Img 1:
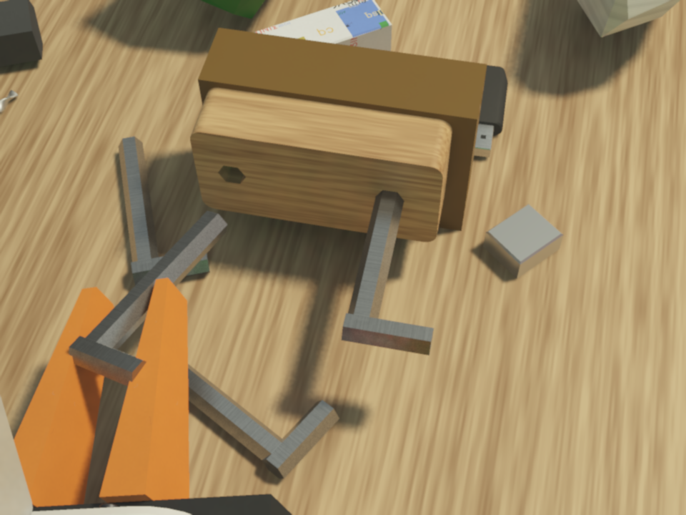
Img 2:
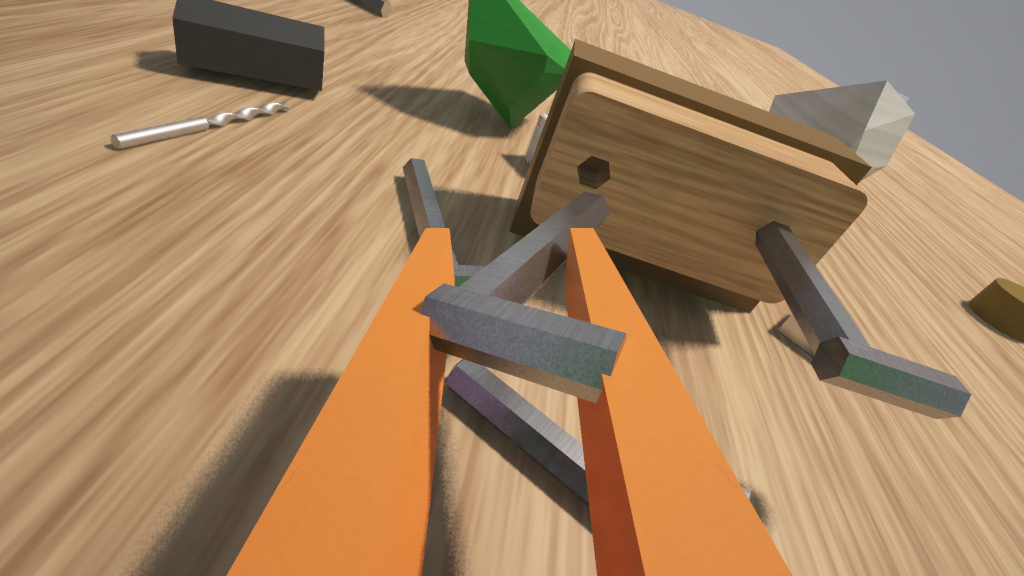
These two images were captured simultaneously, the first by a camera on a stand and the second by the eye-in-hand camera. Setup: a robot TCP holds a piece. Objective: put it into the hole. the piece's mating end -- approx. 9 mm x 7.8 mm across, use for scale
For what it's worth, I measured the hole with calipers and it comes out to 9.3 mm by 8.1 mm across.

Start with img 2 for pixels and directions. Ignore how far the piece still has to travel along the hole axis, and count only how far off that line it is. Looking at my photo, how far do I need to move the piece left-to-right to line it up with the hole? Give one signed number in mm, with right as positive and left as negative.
+1 mm

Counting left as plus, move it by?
-1 mm

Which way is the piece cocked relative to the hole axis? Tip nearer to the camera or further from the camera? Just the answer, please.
further

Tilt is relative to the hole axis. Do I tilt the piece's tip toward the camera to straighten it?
Yes.

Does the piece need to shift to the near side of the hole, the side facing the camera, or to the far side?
near

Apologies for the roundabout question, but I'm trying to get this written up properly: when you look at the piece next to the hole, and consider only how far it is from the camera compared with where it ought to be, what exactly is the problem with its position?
It's too far from the camera

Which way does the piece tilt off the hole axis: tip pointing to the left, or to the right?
right

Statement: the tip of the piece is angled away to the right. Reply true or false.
true

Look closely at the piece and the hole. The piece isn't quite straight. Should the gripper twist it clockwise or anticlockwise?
clockwise

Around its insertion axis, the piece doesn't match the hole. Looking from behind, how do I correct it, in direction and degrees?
Clockwise by 17°
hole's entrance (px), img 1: [231, 174]
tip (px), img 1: [217, 220]
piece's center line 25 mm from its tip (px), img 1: [166, 274]
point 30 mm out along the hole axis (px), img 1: [205, 250]
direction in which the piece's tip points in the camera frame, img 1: [0.53, -0.65, 0.54]
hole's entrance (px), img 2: [593, 172]
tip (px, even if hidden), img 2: [592, 209]
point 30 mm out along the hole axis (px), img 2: [595, 230]
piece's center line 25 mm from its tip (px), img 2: [553, 243]
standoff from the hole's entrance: 17 mm
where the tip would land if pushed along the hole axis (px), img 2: [591, 178]
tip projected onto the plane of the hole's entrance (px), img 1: [232, 178]
